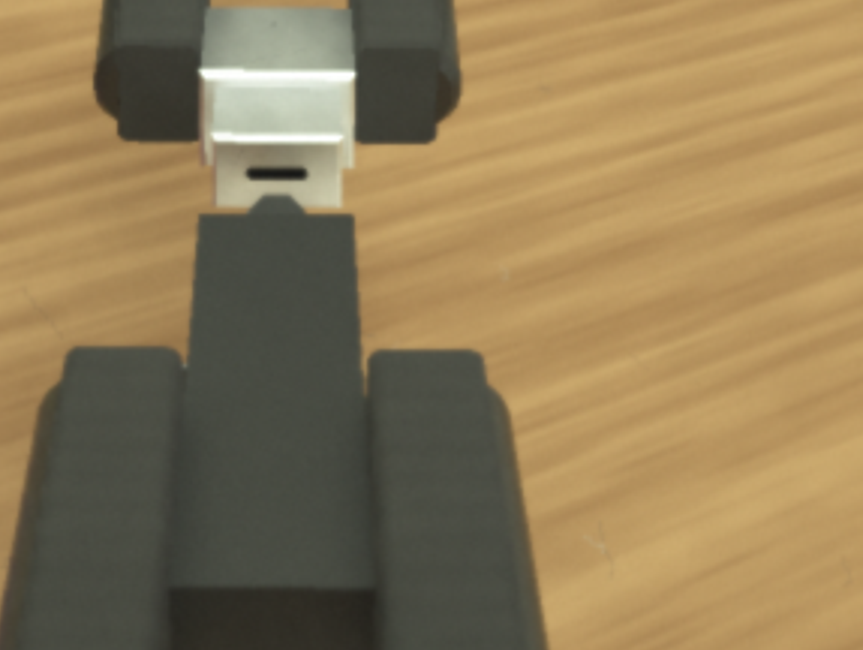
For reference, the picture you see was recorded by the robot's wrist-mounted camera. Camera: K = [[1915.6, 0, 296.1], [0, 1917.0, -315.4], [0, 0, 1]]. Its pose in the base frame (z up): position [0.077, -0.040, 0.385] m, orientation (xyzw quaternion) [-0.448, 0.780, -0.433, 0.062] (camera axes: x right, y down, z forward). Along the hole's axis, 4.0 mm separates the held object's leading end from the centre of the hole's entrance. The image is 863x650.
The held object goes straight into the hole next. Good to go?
Yes. It's lined up and straight, so slide it straight in.
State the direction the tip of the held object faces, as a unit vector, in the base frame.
[0.66, -0.66, -0.37]
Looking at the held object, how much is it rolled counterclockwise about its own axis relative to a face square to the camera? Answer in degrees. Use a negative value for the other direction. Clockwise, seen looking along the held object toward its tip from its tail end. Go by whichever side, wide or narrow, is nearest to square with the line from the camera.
0
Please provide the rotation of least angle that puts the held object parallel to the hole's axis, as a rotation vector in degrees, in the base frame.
[0, 0, 0]
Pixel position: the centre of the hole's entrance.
x=276, y=173
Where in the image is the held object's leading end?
x=276, y=197
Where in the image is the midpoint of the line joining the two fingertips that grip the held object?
x=274, y=426
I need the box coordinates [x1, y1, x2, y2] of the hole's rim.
[245, 166, 307, 180]
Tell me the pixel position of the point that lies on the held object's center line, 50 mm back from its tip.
x=272, y=605
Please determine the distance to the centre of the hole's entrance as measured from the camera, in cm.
18.8 cm
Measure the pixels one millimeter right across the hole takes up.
10.5
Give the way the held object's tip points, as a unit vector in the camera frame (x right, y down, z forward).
[0.00, -0.30, 0.95]
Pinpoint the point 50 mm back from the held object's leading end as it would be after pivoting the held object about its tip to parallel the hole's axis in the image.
x=272, y=605
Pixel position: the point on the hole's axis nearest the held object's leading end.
x=276, y=197
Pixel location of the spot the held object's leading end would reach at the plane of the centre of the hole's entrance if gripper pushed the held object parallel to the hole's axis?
x=276, y=173
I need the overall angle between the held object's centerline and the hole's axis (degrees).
0 degrees
